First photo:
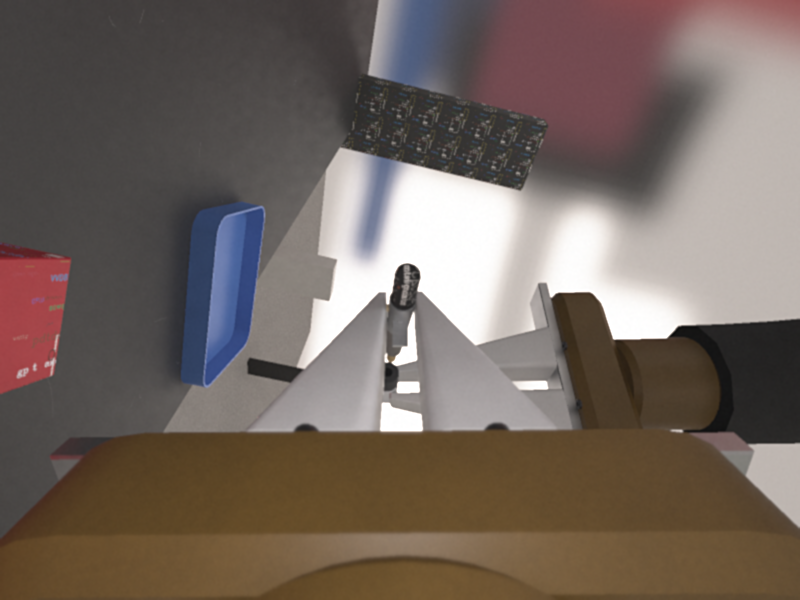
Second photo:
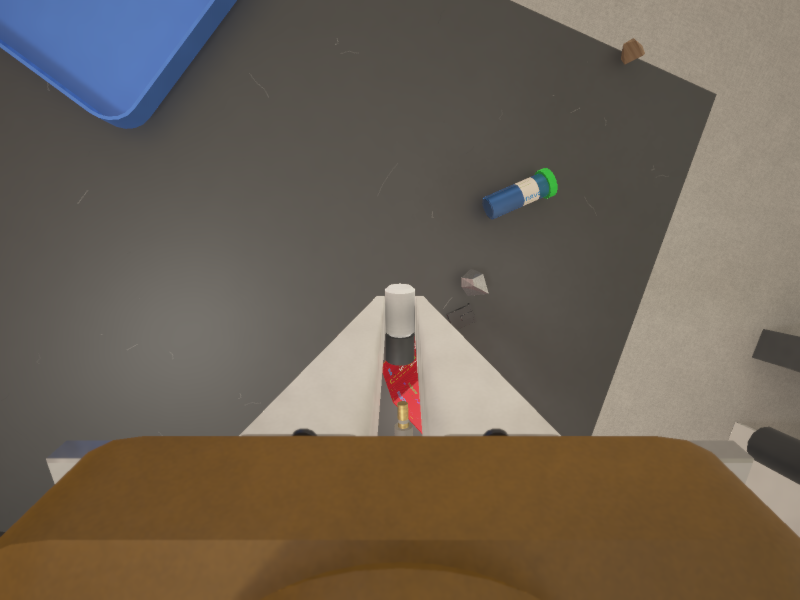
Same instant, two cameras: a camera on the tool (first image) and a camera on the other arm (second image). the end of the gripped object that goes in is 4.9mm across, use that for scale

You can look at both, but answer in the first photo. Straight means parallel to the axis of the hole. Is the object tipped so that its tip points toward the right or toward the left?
Its tip points toward the left.

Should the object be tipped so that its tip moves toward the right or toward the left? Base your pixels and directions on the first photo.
Its tip should move toward the right.

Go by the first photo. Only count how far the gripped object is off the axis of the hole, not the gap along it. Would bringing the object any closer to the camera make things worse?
Yes

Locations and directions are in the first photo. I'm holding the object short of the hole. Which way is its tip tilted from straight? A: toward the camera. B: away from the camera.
B

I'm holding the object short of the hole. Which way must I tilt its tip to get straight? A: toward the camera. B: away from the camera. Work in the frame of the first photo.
A

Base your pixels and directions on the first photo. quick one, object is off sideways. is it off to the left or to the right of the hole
to the right

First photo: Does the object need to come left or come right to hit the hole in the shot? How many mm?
Left, 2 mm
